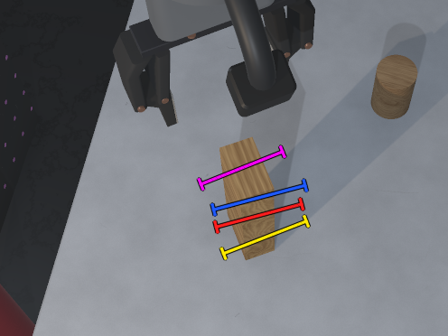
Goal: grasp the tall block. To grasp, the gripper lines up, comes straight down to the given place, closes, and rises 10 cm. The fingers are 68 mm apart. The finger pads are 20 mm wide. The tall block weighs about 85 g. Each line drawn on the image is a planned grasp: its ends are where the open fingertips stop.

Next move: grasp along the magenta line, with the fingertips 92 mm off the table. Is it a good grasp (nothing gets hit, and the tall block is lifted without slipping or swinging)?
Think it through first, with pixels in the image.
Open fingertips: (200, 184) and (282, 151)
Way in: clear.
The fingers overlap it by 27 mm from their tips.
Width at the pads: 26 mm
Once gripped, the pads press on it head-on.
Weight: about 85 g
Center of mass: (248, 202), 17 mm horizontally from the middle of where it's gripped
The pads can hold that.
Answer: Yes.
